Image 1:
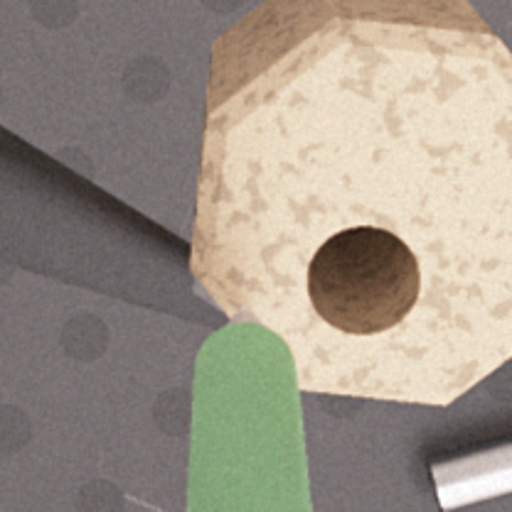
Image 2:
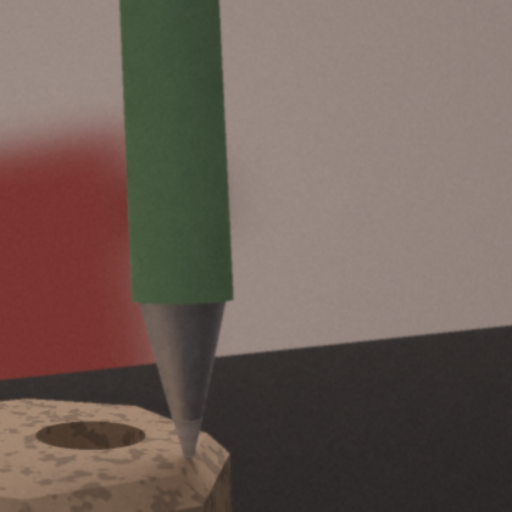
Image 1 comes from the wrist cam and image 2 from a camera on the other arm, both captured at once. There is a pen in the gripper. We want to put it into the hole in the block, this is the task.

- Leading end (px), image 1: [244, 310]
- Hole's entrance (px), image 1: [363, 280]
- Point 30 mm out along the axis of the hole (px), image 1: [389, 394]
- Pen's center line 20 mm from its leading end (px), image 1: [245, 383]
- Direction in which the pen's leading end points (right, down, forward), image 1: [0.00, -0.11, 0.99]
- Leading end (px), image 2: [188, 456]
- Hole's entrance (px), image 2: [90, 434]
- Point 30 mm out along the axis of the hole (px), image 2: [82, 192]
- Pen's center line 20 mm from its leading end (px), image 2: [180, 272]
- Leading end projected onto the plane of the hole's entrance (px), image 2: [188, 457]
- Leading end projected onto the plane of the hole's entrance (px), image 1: [244, 309]
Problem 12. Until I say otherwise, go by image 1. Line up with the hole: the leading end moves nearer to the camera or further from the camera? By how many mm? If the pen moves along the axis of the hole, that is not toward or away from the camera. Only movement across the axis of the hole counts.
1.8 mm nearer
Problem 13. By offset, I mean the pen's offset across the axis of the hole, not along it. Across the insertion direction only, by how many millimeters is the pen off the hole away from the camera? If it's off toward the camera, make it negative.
+1.8 mm
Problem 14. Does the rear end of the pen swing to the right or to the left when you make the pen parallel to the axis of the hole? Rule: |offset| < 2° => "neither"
neither
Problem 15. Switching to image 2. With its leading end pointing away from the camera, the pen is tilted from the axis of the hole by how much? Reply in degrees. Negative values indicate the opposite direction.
0
